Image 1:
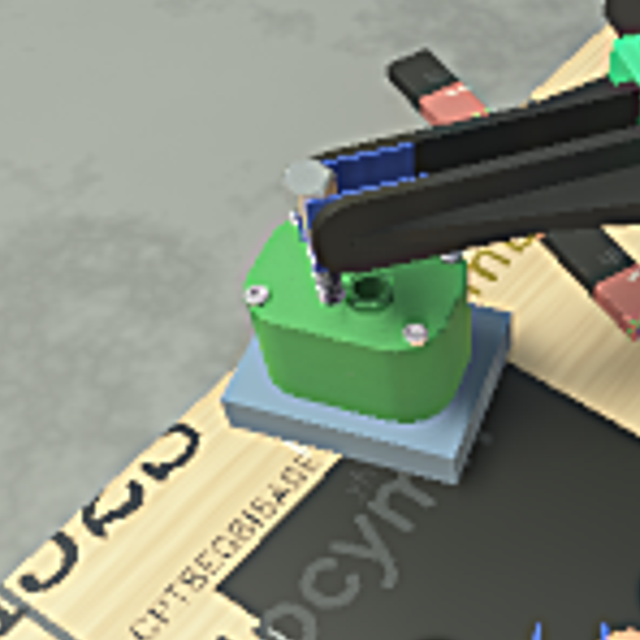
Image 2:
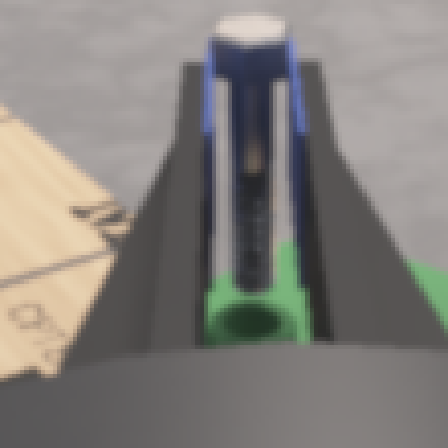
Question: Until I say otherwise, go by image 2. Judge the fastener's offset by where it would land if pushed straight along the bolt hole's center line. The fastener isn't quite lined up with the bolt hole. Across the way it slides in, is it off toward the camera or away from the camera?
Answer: away
